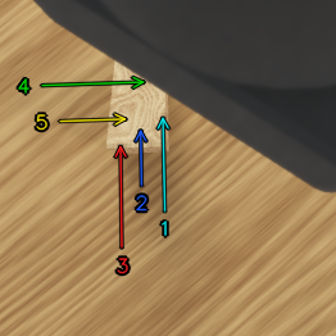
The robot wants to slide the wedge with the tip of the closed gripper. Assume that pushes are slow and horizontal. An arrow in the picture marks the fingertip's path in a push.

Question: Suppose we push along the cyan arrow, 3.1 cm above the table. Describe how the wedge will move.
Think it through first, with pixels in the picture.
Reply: The push goes from (164, 211) to (162, 118).
In the picture, it goes mostly up.
The center of mass is at (139, 117). Projected to the push's height, it's at (135, 112).
The push's line passes right of the center of mass.
Pushing up, right of the center of mass, turns it counterclockwise.
Answer: It slides, and turns counterclockwise by about 35° (seen from above).
